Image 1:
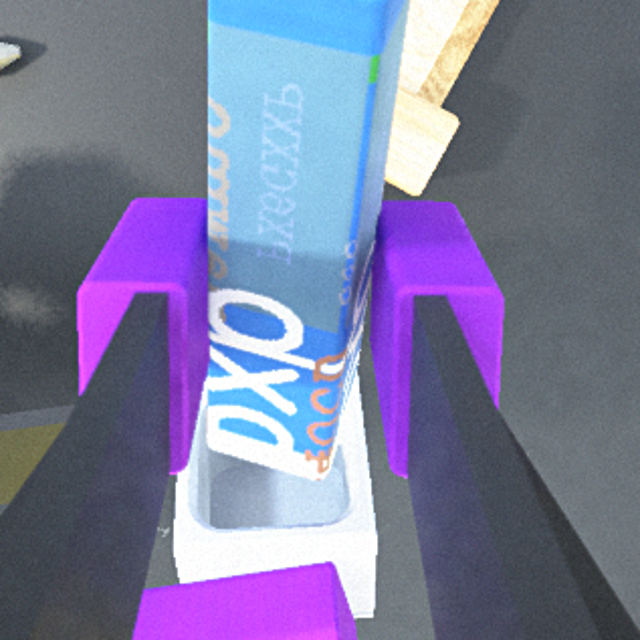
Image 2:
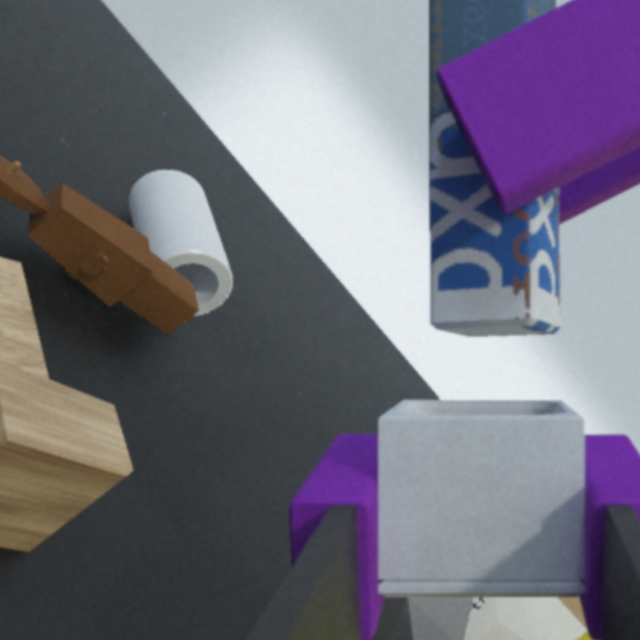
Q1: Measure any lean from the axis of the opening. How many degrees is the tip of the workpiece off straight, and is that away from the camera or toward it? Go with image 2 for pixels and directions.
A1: 5°, toward the camera
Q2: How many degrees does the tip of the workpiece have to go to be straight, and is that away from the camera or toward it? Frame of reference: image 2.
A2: 5°, away from the camera
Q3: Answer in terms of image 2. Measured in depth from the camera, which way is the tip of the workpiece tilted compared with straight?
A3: Toward the camera
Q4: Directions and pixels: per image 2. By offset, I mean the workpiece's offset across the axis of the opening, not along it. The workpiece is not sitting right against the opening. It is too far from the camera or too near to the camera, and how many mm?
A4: Too far from the camera, by 2 mm.
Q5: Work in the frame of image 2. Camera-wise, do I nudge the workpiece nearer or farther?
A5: nearer
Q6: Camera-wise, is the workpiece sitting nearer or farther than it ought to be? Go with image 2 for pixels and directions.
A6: farther
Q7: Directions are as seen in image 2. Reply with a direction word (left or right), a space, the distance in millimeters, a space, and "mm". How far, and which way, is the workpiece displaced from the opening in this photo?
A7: right 2 mm
